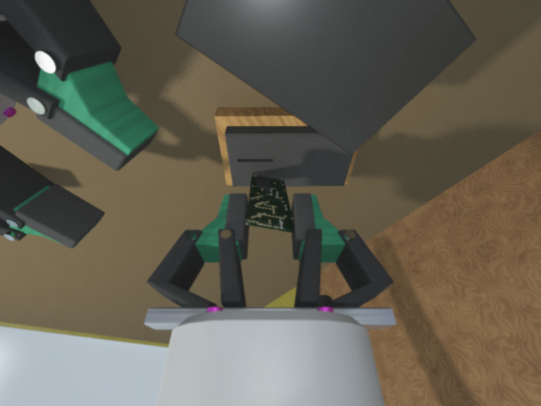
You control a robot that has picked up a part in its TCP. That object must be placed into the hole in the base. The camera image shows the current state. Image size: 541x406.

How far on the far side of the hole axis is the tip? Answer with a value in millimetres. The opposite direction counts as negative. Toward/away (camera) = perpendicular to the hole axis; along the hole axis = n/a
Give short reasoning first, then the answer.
Tip at (267, 177), hole at (255, 160)
Gap along the axis ≈ 2.1 mm
Pushed straight in, it lands at (267, 175)
Its miss has a component of 14.8 px away from the camera
Scale that way ≈ 1.16 px/mm
Offset = 14.8 / 1.16 = 12.8 mm
=> +12.8
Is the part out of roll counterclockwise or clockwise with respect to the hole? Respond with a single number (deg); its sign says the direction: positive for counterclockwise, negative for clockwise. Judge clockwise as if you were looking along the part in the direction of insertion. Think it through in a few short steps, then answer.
Across its tip, its midline runs from (251, 174) to (283, 180)
Matched to the hole, that would run from (251, 177) to (284, 177)
So it's rolled about 13° clockwise
=> -13
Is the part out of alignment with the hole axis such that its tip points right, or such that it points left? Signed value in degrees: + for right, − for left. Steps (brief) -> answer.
Tip at (267, 177)
50 mm back along its center line: (269, 211)
If it were straight, that would be at (267, 234)
The difference has a component of 0.6 px right
At about 1.85 px/mm, that's 0.6 / 1.85 = 0.3 mm
Its tail end leans asin(0.3 / 50) = 0° that way
=> 0
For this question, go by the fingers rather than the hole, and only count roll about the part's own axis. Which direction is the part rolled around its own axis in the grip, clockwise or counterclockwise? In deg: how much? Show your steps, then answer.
Across its tip, its midline runs from (251, 174) to (283, 180)
Square in the fingers, that would run from (251, 177) to (284, 177)
So it's rolled about 13° clockwise
=> Clockwise, 13°
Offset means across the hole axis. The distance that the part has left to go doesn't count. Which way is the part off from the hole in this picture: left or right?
right
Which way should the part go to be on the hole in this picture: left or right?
left
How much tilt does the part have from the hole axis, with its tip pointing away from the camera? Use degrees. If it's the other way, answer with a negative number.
+19
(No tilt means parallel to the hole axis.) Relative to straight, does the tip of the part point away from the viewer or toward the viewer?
away
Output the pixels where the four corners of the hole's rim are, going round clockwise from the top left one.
(237, 159), (273, 158), (273, 161), (237, 162)
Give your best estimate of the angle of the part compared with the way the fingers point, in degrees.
26°
